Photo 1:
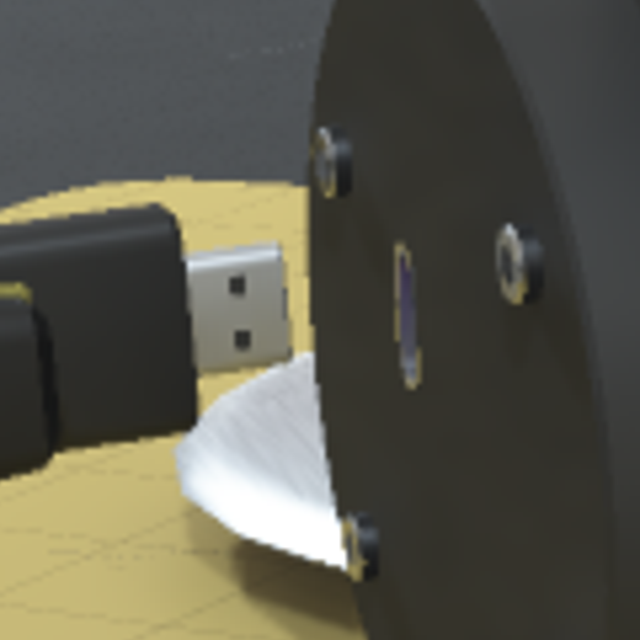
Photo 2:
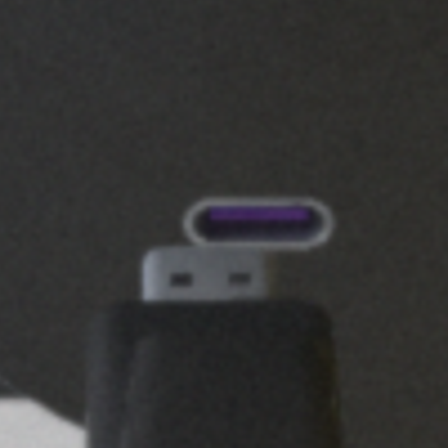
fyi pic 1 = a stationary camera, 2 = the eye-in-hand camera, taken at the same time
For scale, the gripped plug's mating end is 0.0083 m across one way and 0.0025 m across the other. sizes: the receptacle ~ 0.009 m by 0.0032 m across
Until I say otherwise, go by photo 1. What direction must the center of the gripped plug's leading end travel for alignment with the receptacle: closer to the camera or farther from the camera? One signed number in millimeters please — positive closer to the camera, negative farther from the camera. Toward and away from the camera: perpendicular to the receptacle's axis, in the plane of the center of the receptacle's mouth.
-6
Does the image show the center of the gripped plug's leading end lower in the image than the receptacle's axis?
no
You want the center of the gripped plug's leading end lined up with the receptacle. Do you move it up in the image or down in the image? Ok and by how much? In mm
down, 2 mm
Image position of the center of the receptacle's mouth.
(406,317)
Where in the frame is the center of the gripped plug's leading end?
(284,302)
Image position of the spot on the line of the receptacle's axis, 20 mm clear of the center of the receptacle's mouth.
(124,356)
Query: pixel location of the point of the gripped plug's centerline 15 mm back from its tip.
(64,334)
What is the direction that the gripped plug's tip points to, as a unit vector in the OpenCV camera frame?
[0.97, -0.17, 0.19]
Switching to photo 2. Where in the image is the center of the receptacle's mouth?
(258,223)
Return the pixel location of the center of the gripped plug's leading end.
(209,258)
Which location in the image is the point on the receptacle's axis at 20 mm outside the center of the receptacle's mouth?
(262,425)
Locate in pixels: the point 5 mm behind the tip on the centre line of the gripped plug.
(210,312)
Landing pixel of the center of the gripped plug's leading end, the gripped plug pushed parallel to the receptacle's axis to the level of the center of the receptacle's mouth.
(209,163)
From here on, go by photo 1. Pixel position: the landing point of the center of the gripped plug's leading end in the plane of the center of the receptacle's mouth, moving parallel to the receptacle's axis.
(426,283)
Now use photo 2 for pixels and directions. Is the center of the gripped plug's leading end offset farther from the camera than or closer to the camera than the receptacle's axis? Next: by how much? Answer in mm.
closer, 5 mm
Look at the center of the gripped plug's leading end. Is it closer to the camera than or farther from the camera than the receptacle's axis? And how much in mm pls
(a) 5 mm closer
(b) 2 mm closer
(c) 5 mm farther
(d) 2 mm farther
a
